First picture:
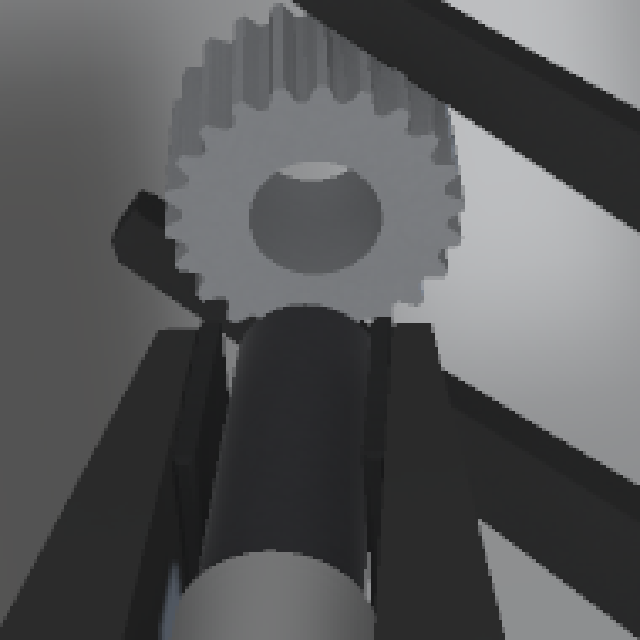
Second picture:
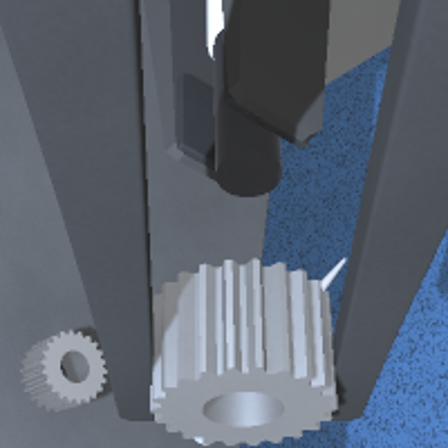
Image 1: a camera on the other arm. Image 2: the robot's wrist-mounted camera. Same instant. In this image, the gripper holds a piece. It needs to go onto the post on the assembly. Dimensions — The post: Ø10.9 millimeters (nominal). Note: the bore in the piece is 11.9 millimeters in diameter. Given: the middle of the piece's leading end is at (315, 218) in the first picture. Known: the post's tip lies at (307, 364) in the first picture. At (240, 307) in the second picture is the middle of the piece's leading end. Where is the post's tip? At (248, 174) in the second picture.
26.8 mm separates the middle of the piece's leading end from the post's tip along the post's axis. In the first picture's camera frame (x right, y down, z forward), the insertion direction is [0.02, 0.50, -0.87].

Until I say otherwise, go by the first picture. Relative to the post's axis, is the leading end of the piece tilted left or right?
right
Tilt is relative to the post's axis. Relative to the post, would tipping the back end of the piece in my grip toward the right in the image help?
Yes
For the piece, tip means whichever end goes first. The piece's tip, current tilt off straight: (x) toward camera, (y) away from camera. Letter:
y
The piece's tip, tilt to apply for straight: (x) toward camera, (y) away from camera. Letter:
x
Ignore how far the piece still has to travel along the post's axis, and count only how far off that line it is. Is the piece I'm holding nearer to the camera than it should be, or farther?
It's farther than it should be.
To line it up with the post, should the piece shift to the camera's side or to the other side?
the camera's side
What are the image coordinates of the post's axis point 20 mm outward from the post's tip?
(322, 239)
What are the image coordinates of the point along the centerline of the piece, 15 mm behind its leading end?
(312, 137)
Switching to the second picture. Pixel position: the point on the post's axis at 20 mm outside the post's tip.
(252, 272)
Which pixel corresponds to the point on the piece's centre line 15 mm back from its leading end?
(243, 397)
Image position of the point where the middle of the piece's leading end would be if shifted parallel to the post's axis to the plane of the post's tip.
(236, 174)
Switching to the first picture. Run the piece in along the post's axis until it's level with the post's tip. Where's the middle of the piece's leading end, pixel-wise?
(294, 383)
